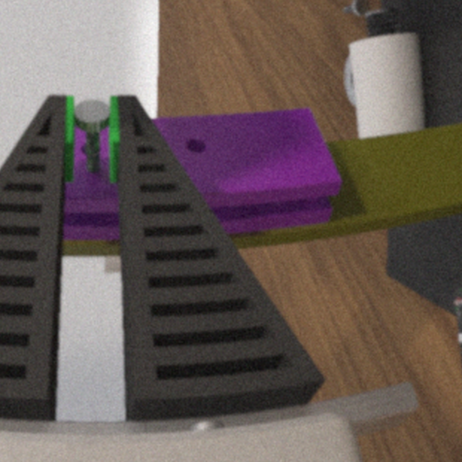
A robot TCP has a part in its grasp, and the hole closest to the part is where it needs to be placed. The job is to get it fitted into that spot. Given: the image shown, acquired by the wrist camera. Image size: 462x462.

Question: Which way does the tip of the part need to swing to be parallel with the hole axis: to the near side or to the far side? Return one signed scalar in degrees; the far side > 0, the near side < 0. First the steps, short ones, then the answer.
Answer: Tip at (93, 168)
20 mm back along its center line: (92, 115)
If it were straight, that would be at (92, 115)
The difference has a component of 0.0 px to the near side
At about 2.5 px/mm, that's 0.0 / 2.5 = 0.0 mm
Its back end leans asin(0.0 / 20) = 0° that way
So: 0
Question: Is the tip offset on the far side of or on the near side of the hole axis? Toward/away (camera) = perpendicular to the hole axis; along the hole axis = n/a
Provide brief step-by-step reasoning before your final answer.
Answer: Tip at (93, 168), hole at (91, 148)
Gap along the axis ≈ 0.1 mm
Pushed straight in, it lands at (93, 168)
Its miss has a component of 20.0 px to the near side
Scale that way ≈ 2.45 px/mm
Offset = 20.0 / 2.45 = 8.2 mm
So: near side
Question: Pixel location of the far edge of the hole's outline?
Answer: (91, 142)
